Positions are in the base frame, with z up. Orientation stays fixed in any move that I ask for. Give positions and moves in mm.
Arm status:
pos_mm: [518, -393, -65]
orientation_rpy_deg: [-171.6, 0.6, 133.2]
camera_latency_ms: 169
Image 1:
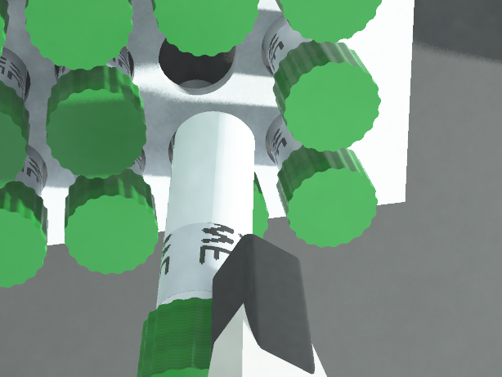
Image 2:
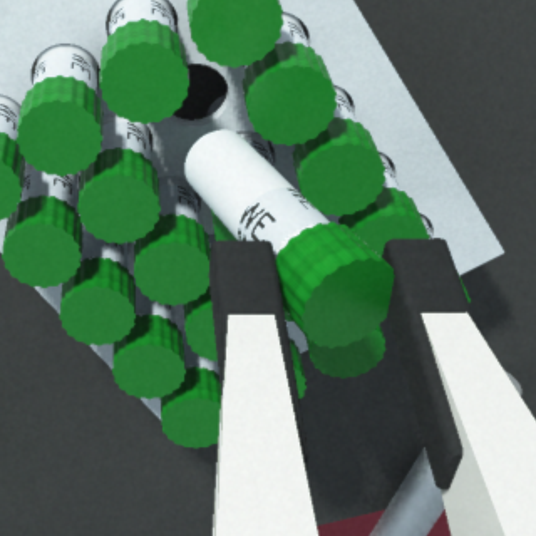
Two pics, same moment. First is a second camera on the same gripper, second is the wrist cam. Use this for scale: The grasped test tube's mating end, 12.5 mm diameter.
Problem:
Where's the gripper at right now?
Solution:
[518, -393, -65]

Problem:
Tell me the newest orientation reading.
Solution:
[-171.6, 0.6, 133.2]
